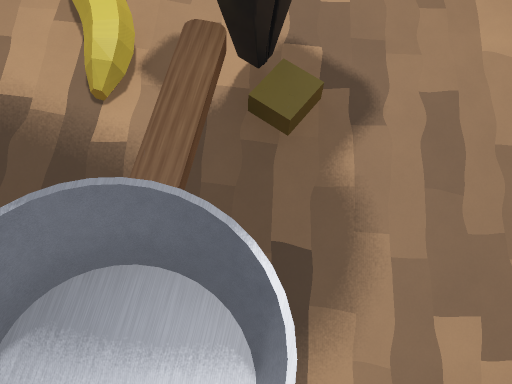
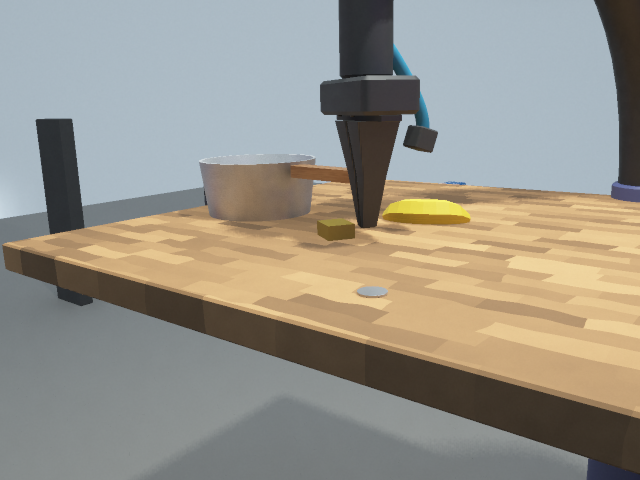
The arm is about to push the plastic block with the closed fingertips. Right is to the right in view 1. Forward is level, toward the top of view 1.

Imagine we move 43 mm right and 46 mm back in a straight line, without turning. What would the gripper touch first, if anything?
The plastic block
